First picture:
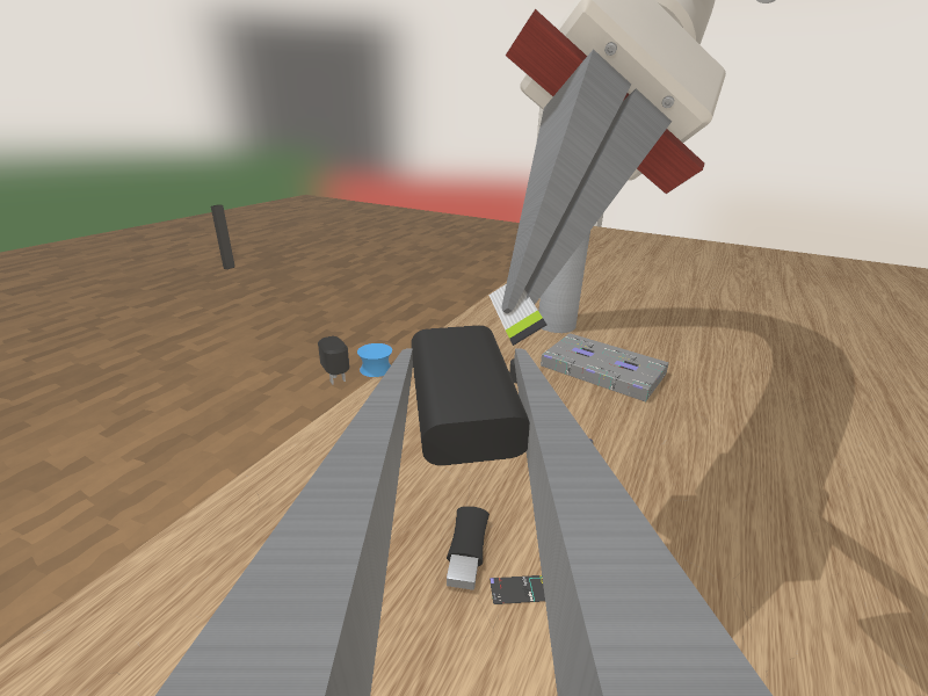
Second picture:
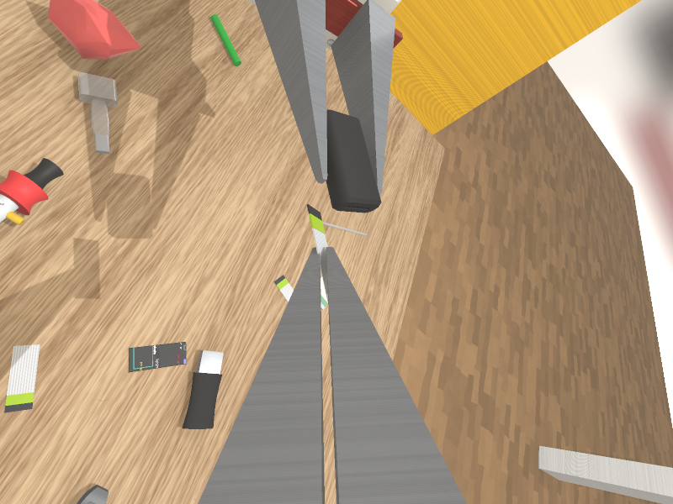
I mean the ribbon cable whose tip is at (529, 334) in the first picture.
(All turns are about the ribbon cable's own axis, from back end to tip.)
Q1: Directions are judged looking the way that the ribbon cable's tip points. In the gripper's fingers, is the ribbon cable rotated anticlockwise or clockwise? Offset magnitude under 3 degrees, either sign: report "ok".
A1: anticlockwise
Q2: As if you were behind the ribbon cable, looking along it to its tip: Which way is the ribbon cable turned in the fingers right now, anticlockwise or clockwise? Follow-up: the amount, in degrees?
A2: anticlockwise, 22 degrees
